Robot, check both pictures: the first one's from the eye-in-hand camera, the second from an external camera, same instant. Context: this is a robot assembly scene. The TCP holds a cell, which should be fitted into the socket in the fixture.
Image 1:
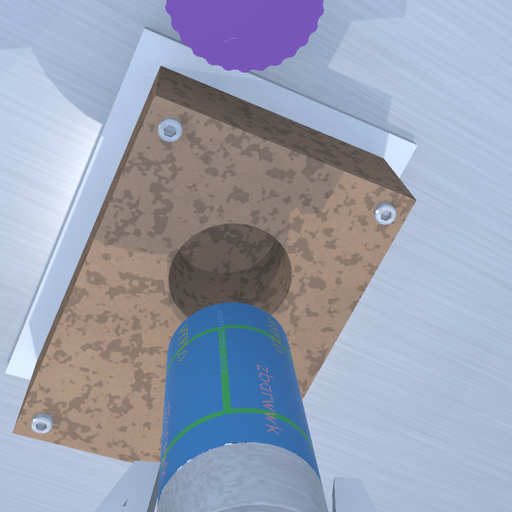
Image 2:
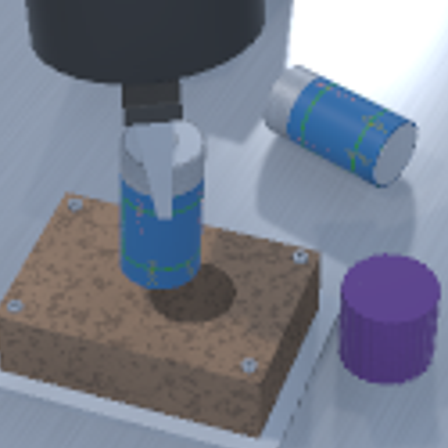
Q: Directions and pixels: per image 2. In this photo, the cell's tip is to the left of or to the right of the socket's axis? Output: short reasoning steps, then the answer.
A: Tip at (159, 262), socket at (192, 292)
Gap along the axis ≈ 13.3 mm
Pushed straight in, it lands at (160, 291)
Its miss has a component of 32.1 px left
Scale that way ≈ 3.08 px/mm
Offset = 32.1 / 3.08 = 10.4 mm
Answer: Left

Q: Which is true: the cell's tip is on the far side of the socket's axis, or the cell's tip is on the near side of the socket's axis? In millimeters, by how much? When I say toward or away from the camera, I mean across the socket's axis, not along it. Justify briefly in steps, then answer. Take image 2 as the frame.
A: Image 2: tip at (159, 262), socket at (192, 292)
Image 1: tip at (228, 355), socket at (231, 278)
Let g be the gap along the axis, d the offset away from image 2's camera, and s the offset to the right in image 2
s ≈ -10.4 mm
In image 2 it looks 10.0 mm out along the axis: 0.71 g + 0.7 d + 0.01 s = 10.0
In image 1 it looks -2.3 mm across the axis (right is positive): -0.99 d + 0.14 s = -2.3
Solving: g = 13.4 mm, d = 0.9 mm
Answer: 0.9 mm to the far side
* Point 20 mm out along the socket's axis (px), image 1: (237, 333)
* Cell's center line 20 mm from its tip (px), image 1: (234, 422)
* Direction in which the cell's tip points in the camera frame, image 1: [-0.11, -0.30, 0.95]
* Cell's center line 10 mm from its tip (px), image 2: (160, 238)
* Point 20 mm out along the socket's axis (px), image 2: (192, 247)
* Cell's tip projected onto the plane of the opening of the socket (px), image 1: (225, 317)

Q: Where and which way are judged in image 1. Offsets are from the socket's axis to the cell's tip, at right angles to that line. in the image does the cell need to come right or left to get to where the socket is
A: right

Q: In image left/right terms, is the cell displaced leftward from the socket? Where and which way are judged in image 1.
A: Yes

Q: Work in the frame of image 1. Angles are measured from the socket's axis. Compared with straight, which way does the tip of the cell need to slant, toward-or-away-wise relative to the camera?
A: Toward the camera
